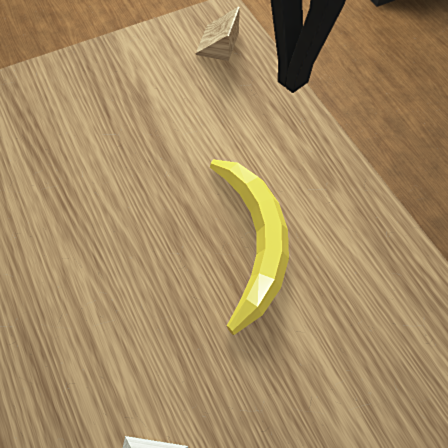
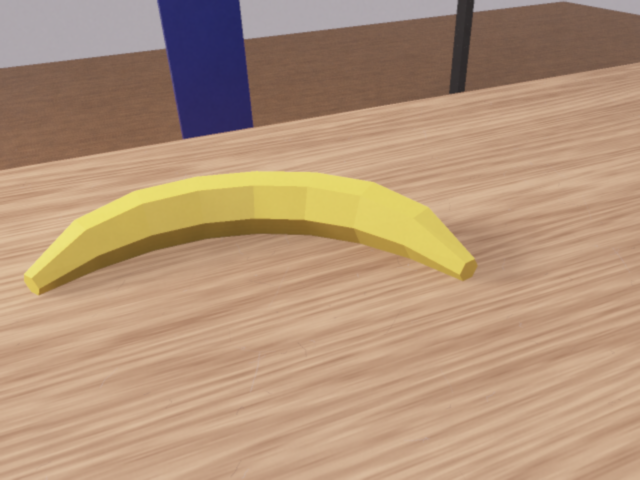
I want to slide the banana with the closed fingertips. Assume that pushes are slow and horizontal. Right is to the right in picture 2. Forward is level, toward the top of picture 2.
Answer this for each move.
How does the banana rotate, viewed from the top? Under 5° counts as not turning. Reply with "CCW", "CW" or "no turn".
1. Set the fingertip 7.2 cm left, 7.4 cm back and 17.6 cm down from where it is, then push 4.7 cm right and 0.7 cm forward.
no turn
